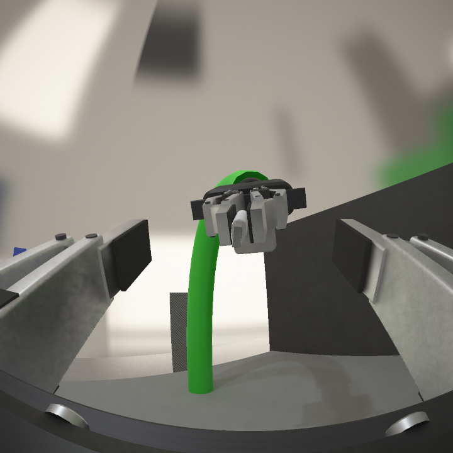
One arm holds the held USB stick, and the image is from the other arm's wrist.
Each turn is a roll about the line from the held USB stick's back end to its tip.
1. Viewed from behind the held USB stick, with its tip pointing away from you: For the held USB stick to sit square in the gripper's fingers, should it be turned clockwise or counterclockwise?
clockwise
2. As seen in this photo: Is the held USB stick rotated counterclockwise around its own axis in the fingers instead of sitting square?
no
